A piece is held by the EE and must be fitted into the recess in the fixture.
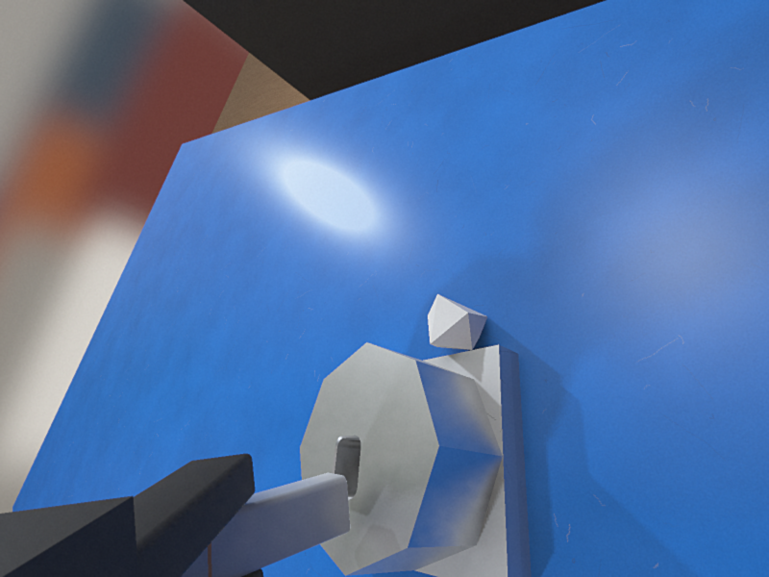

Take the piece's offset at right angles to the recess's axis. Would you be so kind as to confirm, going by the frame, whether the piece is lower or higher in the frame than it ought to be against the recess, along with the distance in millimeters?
Lower, 12.7 mm

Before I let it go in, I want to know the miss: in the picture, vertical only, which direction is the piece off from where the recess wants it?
Down

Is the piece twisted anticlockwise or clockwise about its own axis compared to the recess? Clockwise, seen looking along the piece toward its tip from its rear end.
clockwise

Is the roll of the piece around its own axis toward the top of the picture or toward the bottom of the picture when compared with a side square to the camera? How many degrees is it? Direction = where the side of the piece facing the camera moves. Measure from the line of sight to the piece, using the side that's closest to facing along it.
down, 18°

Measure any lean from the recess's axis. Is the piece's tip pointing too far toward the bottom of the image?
No

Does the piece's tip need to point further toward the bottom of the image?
Yes

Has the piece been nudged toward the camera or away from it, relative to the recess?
Toward it

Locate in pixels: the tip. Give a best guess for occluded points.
(338, 501)

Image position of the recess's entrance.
(345, 466)

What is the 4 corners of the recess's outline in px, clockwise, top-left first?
(336, 437), (360, 436), (355, 498), (330, 495)

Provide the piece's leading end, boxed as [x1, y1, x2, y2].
[325, 471, 351, 533]

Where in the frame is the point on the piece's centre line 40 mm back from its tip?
(233, 537)

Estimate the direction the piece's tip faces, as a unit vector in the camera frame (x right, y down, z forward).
[0.73, 0.06, 0.68]

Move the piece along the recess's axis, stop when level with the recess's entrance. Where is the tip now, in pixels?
(355, 502)
